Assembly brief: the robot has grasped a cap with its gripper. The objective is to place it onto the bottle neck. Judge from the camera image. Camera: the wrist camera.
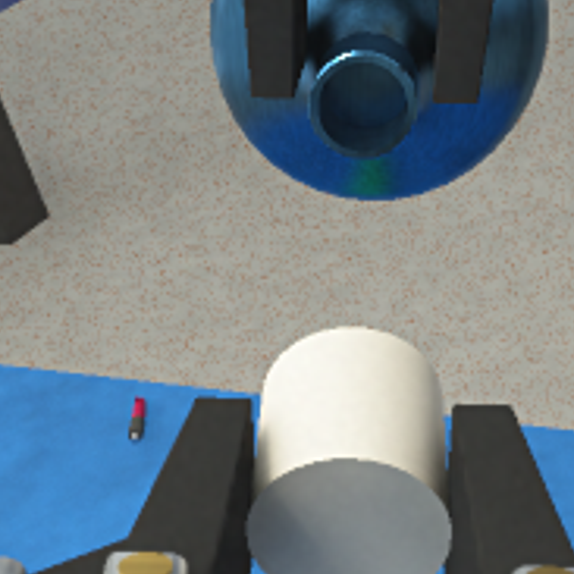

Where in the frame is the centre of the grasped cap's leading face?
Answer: (352, 401)
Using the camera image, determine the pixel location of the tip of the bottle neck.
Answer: (362, 107)
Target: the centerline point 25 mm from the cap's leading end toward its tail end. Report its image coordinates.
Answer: (348, 533)
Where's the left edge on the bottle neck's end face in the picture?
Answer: (308, 100)
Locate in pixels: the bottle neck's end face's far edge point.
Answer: (354, 160)
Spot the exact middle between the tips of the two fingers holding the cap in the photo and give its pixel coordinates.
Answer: (349, 482)
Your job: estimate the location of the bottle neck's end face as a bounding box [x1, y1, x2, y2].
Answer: [308, 52, 417, 160]
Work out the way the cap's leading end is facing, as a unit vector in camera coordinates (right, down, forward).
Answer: [0.08, -0.64, 0.76]
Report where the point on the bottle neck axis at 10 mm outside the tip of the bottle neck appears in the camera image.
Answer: (358, 128)
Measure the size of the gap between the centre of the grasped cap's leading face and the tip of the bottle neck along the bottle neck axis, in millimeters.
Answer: 52 mm
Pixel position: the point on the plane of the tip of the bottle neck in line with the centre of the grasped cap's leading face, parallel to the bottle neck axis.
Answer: (372, 242)
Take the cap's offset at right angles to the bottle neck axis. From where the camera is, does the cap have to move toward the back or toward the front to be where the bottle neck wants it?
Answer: front
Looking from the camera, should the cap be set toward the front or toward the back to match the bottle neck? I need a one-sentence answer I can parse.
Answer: It should be set toward the front.
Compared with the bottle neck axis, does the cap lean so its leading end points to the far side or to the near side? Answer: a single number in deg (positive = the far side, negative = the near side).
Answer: -6
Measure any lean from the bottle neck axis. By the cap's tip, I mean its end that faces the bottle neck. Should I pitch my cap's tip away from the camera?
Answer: Yes.
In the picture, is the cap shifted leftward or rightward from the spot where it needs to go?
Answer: It's shifted rightward.
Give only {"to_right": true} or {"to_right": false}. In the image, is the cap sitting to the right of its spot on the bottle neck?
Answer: {"to_right": true}
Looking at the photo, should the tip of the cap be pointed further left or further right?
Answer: It should be pointed further right.
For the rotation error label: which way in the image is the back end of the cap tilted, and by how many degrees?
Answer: Right, 4°
